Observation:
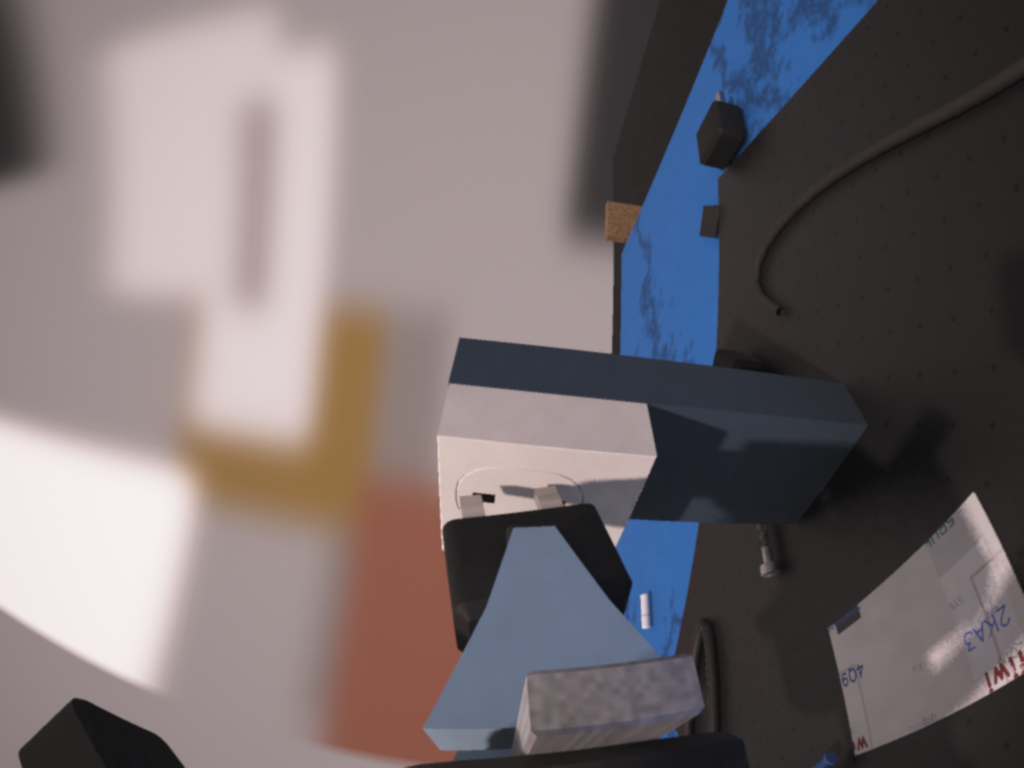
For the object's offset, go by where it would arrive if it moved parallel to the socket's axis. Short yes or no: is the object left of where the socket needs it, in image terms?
Yes
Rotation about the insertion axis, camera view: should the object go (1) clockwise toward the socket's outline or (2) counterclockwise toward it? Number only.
1
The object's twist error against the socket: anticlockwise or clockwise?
The twist error is anticlockwise.
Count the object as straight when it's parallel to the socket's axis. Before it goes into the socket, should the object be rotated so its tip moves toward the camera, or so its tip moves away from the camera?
It should be rotated so its tip moves toward the camera.
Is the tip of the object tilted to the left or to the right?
The tip is tilted to the left.
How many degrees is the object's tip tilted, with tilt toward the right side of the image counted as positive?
-14°
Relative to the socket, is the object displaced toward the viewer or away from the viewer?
Toward the viewer
